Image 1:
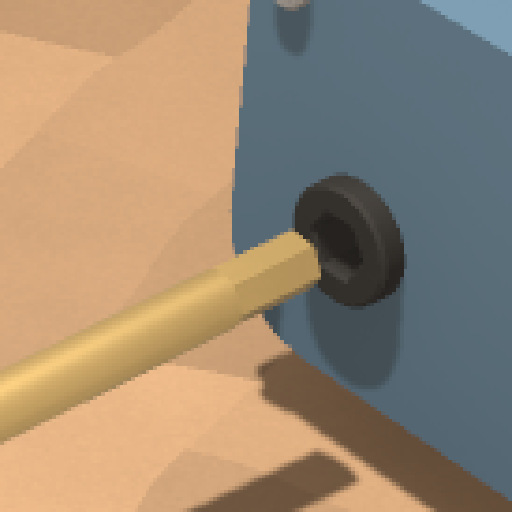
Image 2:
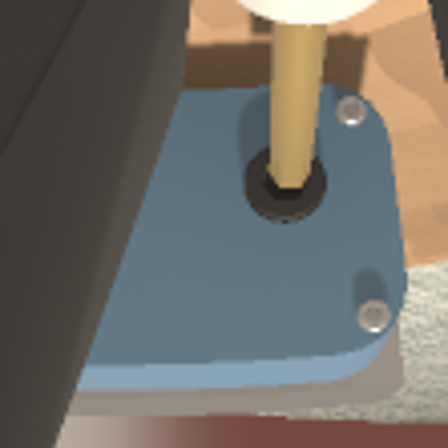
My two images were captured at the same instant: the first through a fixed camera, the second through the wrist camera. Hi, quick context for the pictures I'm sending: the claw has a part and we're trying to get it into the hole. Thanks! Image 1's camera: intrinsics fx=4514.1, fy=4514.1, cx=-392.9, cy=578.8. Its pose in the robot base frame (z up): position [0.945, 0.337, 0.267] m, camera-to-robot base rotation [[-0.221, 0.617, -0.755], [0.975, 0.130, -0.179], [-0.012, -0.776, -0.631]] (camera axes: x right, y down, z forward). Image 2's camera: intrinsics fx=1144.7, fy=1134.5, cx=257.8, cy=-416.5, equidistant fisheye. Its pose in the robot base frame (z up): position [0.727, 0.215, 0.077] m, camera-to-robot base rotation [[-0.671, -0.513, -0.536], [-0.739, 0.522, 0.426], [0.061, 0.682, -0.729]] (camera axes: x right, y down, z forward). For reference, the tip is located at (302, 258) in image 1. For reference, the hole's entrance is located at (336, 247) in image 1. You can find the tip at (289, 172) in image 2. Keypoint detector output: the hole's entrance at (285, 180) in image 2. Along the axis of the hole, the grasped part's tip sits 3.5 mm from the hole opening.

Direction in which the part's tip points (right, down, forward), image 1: [0.82, -0.40, 0.41]
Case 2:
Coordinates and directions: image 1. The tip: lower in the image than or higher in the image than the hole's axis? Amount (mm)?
Higher, 0.4 mm
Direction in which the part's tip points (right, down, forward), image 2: [0.00, 0.76, 0.65]
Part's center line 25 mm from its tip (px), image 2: (294, 109)
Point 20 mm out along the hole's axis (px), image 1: (174, 324)
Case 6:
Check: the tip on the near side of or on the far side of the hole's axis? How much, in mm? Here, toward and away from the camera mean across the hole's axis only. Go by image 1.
Far side, 0.6 mm
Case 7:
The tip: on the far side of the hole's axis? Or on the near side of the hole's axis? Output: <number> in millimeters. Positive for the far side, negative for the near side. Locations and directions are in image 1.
0.6
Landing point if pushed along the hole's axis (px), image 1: (330, 245)
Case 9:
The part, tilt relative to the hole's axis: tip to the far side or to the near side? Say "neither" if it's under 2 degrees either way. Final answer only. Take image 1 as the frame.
Near side
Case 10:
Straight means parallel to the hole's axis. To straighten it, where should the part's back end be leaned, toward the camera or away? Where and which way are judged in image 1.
It should be leaned toward the camera.
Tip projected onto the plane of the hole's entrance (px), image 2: (289, 179)
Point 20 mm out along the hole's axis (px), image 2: (284, 139)
